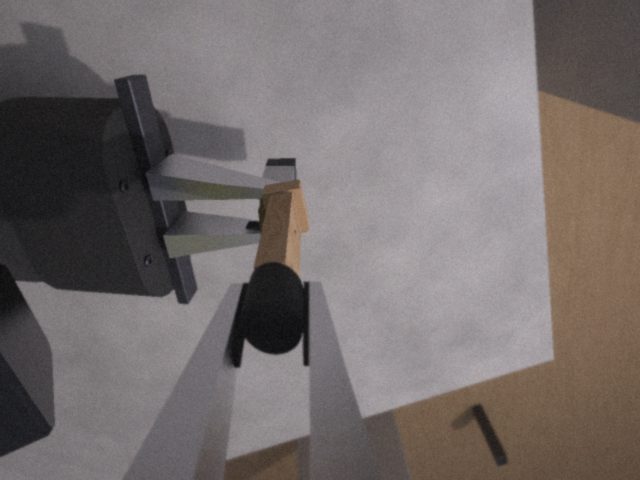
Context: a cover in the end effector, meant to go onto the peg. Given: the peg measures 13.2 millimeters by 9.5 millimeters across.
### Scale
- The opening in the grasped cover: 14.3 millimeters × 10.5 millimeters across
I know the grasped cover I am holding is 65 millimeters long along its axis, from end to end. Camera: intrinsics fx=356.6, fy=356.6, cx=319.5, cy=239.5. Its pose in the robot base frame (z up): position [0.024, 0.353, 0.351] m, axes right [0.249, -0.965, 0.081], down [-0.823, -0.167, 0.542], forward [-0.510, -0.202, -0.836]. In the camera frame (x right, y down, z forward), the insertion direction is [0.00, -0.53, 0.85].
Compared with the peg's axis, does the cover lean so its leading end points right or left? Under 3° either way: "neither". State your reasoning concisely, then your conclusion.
Leading end at [287, 203]
50 mm back along its center line: [277, 285]
If it were straight, that would be at [272, 289]
The difference has a component of 3.9 px right
At about 3.89 px/mm, that's 3.9 / 3.89 = 1.0 mm
Its tail end leans asin(1.0 / 50) = 1° that way, so its leading end points left
Final answer: neither

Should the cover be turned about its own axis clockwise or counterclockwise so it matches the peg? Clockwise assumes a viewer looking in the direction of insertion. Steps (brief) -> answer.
Across its leading end, its midline runs from [269, 206] to [305, 200]
Matched to the peg, that would run from [268, 203] to [305, 203]
So it's rolled about 9° counterclockwise
Final answer: clockwise

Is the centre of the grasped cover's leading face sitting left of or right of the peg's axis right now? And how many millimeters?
right, 4.3 mm

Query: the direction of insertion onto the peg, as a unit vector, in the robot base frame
[0.01, -0.08, -1.00]

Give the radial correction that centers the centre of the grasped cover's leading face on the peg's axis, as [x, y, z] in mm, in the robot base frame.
[-12.0, 4.1, -0.4]

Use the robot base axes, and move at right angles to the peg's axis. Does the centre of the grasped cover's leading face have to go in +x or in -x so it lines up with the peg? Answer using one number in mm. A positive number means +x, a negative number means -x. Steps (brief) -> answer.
Move right ≈ -4.3 mm, along [0.01, -1.00, 0.08]
Move away from the camera ≈ 11.9 mm, along [-1.00, -0.02, -0.01]
x: -4.3 × 0.01 + 11.9 × -1.0 = -11.9 mm
Final answer: -11.9

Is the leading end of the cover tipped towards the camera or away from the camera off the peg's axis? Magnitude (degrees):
away, 2°

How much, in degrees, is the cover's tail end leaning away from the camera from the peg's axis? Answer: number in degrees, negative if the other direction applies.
-2

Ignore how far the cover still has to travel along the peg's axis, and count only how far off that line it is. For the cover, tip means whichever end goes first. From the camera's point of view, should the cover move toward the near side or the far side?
Toward the far side.

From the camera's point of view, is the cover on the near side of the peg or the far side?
The near side.

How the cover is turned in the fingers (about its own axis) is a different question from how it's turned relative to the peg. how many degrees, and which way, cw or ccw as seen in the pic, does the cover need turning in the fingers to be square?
9° cw

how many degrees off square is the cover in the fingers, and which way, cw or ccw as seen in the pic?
9° ccw
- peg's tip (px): [270, 226]
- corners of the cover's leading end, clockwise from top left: [263, 185], [300, 178], [309, 220], [274, 226]
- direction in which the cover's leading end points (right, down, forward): [-0.03, -0.51, 0.86]
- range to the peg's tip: 14.2 cm
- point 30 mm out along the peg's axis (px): [260, 273]
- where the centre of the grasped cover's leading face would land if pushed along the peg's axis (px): [287, 202]
